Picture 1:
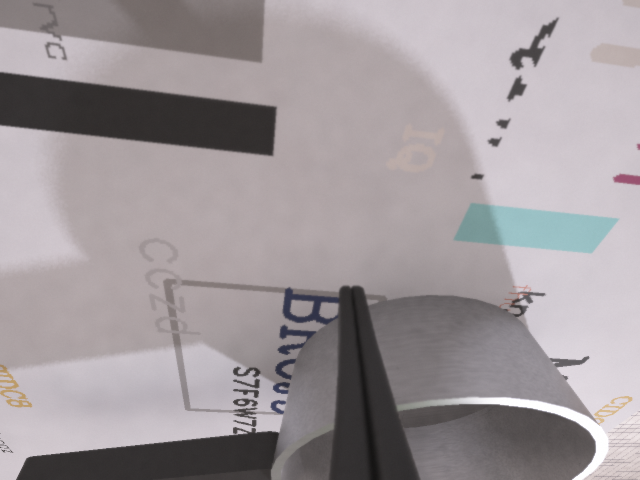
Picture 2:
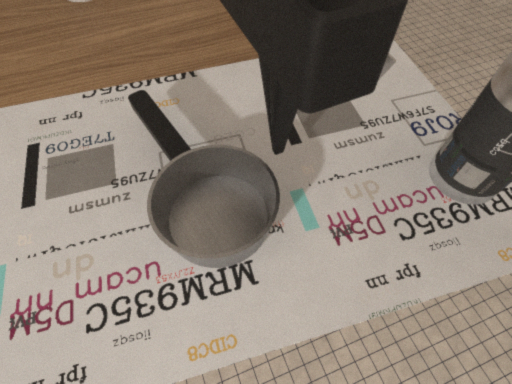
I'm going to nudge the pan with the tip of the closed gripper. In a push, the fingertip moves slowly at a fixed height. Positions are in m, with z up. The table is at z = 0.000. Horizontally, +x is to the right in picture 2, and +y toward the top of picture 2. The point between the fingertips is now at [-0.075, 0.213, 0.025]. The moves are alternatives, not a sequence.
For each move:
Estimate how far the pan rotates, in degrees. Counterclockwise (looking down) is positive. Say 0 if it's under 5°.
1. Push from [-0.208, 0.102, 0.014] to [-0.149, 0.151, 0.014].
0
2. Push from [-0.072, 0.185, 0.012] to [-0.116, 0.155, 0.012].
-16
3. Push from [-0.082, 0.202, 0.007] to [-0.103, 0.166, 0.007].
-16
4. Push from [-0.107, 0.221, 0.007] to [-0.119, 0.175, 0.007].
-12
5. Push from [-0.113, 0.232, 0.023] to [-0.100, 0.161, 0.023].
-34
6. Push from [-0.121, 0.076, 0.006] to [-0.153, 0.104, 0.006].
-15
